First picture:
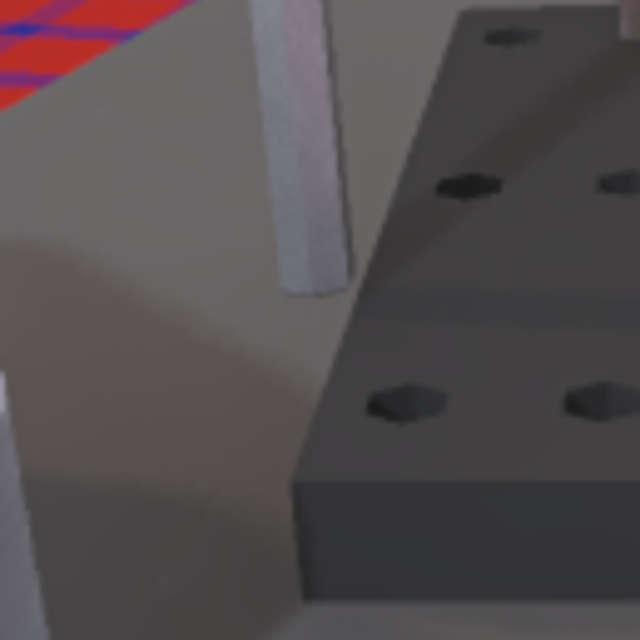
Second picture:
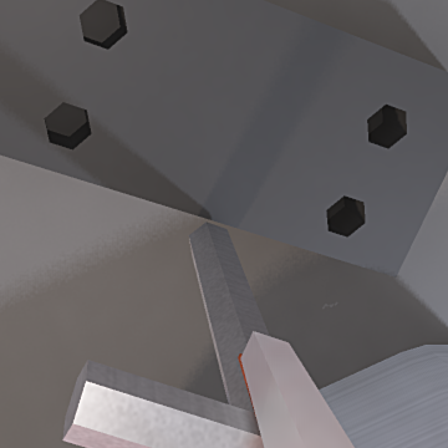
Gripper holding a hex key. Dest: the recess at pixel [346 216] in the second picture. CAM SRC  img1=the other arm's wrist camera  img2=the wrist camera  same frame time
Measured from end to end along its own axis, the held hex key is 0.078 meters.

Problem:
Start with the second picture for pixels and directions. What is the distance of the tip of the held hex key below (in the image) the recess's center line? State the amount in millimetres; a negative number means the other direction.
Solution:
3
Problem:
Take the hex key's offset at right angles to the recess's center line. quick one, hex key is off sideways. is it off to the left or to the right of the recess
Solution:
to the left
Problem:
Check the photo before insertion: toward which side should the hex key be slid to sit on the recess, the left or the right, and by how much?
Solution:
The right, 31 mm
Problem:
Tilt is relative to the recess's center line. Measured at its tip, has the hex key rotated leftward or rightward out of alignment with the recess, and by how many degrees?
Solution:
Rightward, 7°
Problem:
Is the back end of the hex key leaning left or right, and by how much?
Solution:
Left, 7°
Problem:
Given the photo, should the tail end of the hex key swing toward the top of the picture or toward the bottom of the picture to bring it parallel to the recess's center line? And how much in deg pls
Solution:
1° down
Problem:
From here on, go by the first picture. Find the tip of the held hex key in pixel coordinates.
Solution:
(319, 288)
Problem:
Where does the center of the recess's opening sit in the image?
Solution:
(407, 403)
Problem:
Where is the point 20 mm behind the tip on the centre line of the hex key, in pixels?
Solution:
(302, 120)
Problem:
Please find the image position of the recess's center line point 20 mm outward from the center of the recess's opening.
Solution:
(393, 228)
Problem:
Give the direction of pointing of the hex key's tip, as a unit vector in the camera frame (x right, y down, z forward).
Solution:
[0.09, 0.93, 0.36]
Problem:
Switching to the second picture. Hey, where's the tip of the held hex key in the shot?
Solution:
(209, 241)
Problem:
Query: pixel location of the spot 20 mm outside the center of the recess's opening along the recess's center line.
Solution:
(388, 251)
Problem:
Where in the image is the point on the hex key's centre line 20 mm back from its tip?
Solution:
(221, 280)
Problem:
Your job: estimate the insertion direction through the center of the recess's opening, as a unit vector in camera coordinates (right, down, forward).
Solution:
[-0.14, -0.31, 0.94]
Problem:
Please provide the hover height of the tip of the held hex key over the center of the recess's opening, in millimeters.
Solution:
2
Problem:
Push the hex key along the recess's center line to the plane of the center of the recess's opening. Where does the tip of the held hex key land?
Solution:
(207, 238)
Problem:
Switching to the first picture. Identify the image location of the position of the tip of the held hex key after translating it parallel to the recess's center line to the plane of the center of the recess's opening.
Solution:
(320, 300)
